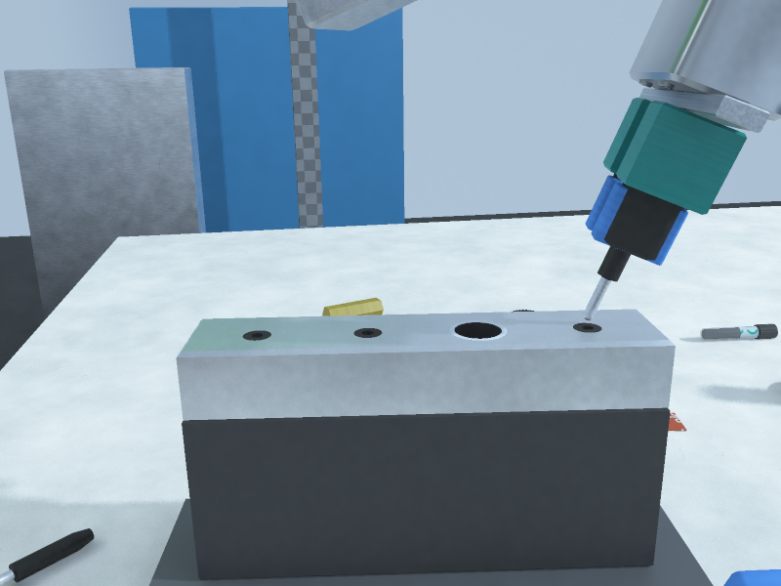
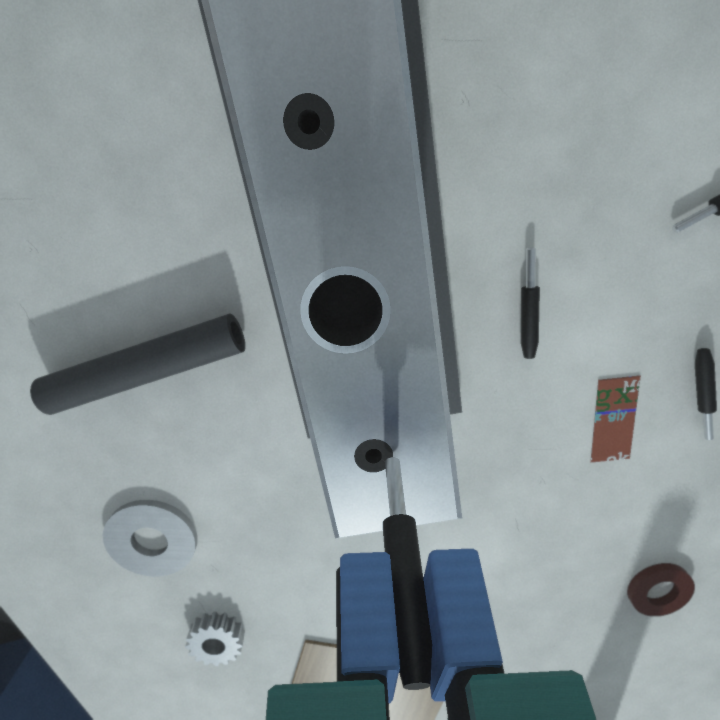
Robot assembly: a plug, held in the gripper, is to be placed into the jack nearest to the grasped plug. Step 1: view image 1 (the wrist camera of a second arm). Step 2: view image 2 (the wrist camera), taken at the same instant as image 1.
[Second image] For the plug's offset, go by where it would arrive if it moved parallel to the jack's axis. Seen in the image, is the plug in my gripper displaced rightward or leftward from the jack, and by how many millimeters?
Rightward, 4.8 mm
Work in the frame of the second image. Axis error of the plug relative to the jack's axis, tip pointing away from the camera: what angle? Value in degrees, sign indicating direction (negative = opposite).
-21
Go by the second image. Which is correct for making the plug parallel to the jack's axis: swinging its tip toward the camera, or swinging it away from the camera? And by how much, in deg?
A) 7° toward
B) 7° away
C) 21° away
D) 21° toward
C
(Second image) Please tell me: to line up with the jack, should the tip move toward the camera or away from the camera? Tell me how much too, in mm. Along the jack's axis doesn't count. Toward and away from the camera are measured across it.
toward, 0.7 mm
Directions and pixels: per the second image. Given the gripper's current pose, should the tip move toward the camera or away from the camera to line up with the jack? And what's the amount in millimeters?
toward, 0.7 mm
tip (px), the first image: (586, 318)
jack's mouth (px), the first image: (587, 327)
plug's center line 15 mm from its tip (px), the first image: (603, 283)
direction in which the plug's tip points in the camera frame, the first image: [-0.35, 0.88, 0.31]
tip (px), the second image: (392, 459)
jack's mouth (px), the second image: (373, 456)
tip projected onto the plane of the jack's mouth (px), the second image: (391, 456)
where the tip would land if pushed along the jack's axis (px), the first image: (586, 323)
